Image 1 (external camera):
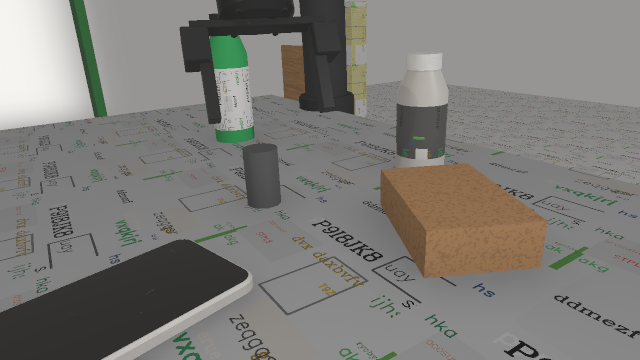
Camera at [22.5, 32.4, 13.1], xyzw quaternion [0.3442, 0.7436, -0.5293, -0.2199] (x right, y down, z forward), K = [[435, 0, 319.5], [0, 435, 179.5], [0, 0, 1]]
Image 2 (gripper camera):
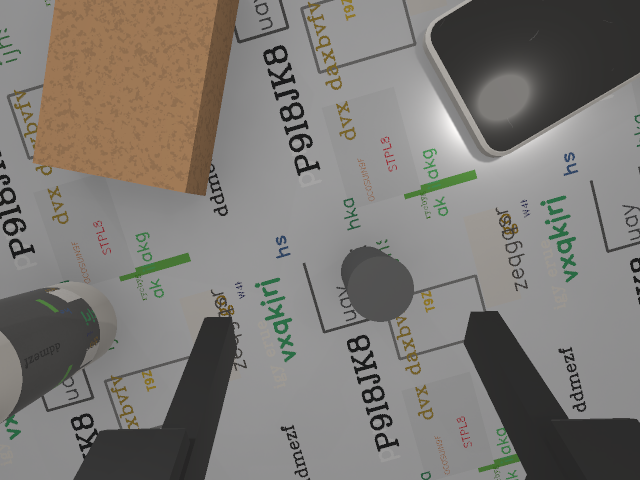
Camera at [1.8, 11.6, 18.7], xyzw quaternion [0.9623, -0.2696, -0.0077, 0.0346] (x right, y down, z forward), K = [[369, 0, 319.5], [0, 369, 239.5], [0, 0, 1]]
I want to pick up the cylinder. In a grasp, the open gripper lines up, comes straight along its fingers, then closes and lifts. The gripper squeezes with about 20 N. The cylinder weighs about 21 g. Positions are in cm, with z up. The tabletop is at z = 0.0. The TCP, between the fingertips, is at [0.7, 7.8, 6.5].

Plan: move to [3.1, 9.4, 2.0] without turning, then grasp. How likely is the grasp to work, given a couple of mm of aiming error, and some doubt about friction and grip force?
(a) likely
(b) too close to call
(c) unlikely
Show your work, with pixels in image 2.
Open fingertips: [282, 242] and [454, 238]
Their height above the table: 2.0 cm
Way in: clear.
The fingers overlap it by 3.0 cm from their tips.
Width at the pads: 2.5 cm
Once gripped, the pads press on it head-on.
Weight: about 21 g
Center of mass: [372, 279]
The pads can hold that.
Answer: a
